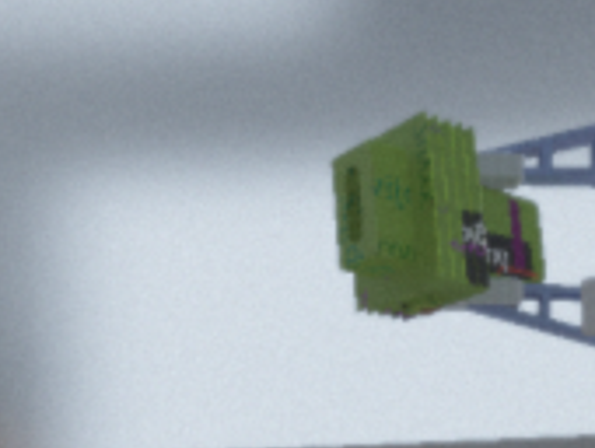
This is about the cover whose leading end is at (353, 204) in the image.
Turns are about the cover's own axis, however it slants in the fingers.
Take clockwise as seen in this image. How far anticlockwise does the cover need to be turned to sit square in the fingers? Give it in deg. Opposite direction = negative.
-8.5
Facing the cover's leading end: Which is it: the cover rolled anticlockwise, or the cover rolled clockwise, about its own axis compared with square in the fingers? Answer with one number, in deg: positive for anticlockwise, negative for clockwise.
8.5
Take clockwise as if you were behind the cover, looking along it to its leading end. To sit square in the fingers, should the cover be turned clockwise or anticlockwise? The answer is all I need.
anticlockwise
